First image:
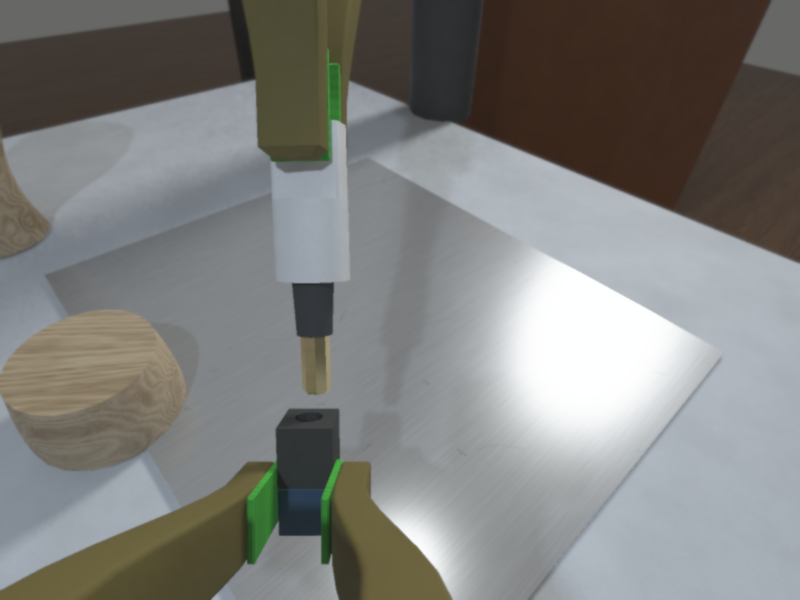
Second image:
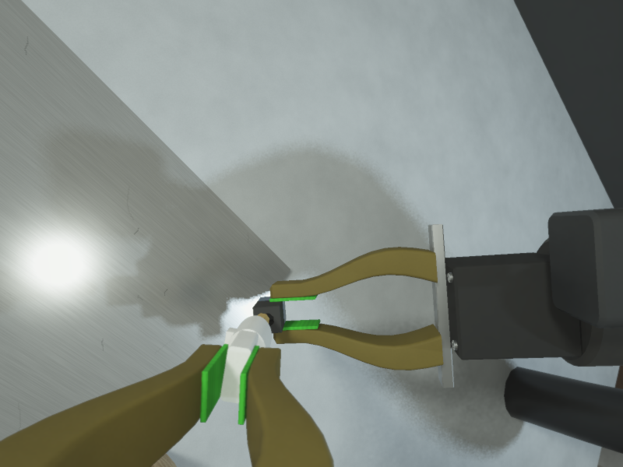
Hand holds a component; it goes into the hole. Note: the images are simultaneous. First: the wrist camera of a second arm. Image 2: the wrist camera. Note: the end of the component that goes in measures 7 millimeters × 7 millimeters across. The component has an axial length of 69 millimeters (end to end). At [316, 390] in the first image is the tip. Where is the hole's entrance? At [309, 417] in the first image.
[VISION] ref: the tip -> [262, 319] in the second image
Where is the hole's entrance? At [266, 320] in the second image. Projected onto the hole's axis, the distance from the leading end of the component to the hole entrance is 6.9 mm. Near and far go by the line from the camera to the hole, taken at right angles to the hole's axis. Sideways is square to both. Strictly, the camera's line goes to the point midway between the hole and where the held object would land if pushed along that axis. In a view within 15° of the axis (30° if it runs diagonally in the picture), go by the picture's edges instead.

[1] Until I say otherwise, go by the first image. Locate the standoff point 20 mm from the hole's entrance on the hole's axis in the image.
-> [307, 343]

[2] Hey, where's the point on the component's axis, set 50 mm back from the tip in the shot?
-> [310, 202]

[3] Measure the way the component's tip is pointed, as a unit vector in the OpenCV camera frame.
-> [0.01, 0.99, 0.13]

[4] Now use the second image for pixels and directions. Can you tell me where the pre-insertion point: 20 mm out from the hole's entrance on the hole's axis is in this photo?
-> [261, 330]

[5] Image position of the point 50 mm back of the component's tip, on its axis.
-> [245, 354]

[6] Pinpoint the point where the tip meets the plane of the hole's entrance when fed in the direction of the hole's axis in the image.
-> [264, 316]

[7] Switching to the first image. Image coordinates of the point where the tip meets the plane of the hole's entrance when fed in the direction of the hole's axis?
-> [317, 415]

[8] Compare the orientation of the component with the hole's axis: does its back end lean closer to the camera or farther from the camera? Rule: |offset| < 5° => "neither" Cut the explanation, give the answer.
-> neither

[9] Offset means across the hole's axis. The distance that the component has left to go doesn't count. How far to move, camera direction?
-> 1 mm toward the camera.

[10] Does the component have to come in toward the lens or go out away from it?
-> in

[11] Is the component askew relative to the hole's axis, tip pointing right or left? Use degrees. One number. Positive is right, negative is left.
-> 1

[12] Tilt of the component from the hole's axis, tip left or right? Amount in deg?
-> right, 1°
